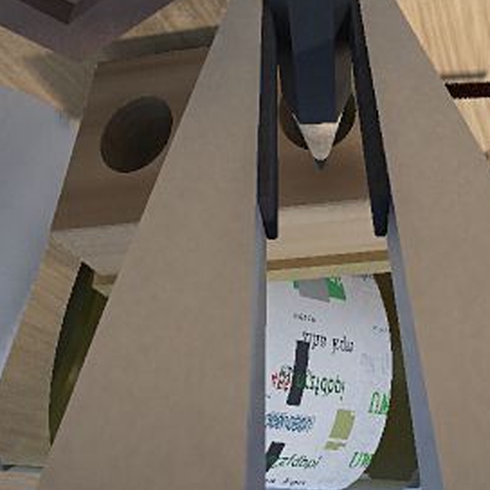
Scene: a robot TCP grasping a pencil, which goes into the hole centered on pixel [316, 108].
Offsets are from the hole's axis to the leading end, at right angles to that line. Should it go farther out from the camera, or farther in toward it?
Farther out from the camera, 10.2 mm.

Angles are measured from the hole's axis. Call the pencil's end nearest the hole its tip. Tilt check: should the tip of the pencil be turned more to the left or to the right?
right

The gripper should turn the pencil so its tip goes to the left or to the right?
So the tip goes to the right.

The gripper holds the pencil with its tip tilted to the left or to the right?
The tip is tilted to the left.
